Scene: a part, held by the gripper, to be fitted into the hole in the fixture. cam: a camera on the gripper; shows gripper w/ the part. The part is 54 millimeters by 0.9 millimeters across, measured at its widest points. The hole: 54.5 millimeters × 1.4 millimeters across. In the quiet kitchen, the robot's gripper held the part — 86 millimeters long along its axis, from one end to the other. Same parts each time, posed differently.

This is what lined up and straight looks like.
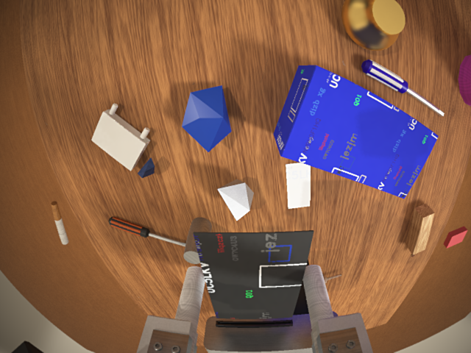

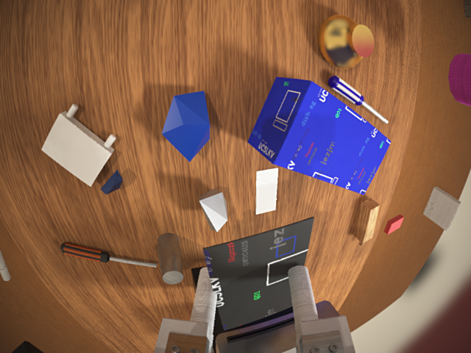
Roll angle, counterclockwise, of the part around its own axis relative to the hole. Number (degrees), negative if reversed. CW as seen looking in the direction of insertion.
1
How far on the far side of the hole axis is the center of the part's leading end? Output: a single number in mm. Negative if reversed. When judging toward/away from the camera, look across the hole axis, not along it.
1
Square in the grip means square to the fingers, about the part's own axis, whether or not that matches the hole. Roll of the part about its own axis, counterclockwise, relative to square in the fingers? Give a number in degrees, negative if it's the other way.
22

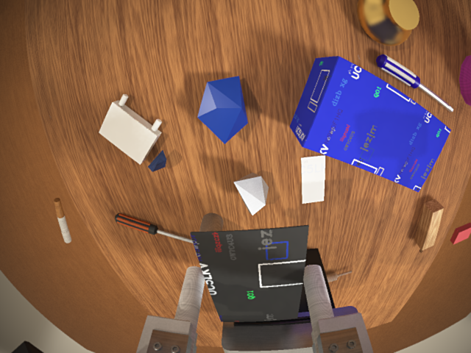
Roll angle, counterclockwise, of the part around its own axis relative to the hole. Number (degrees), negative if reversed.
0
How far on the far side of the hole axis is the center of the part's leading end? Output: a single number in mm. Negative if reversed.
-2
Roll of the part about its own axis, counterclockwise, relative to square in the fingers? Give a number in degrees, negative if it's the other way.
0

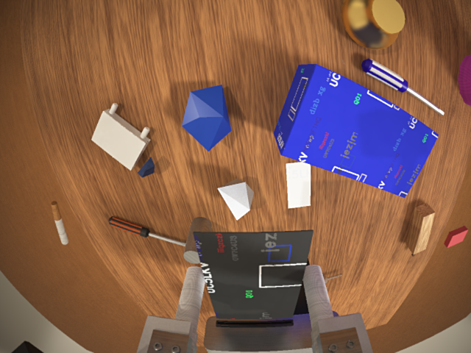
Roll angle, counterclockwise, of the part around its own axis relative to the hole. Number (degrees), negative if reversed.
0
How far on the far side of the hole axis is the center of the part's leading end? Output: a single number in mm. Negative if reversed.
0
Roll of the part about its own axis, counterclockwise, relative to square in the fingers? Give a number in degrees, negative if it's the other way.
0

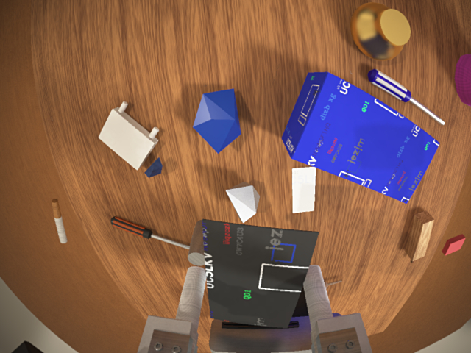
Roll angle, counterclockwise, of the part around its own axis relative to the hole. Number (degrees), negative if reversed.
-7
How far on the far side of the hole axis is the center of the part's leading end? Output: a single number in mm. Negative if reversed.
-5
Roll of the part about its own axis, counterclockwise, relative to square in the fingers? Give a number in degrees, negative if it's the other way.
-7

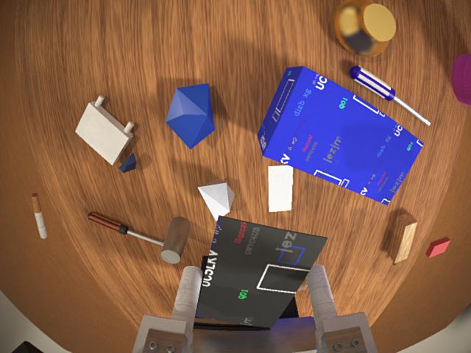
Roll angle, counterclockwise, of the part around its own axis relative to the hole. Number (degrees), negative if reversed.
-2
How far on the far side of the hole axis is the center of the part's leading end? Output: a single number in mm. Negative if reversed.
-1
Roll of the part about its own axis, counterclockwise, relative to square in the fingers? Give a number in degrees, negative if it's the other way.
1

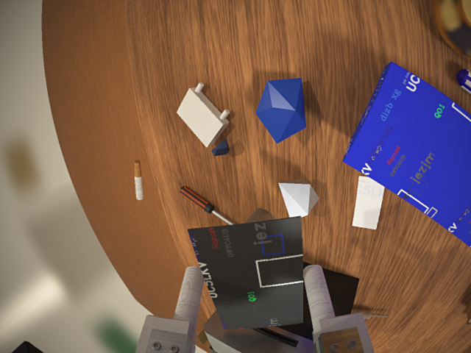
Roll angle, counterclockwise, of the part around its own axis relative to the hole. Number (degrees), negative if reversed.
30
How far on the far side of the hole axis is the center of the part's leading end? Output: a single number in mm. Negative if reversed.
-1
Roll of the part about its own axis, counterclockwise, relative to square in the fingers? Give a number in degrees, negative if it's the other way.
-1

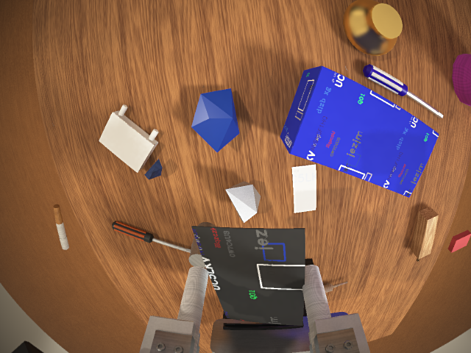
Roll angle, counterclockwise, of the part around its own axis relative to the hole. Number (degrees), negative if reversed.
-13
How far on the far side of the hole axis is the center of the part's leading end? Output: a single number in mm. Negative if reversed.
0
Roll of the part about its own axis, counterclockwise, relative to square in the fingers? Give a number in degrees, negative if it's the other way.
-13
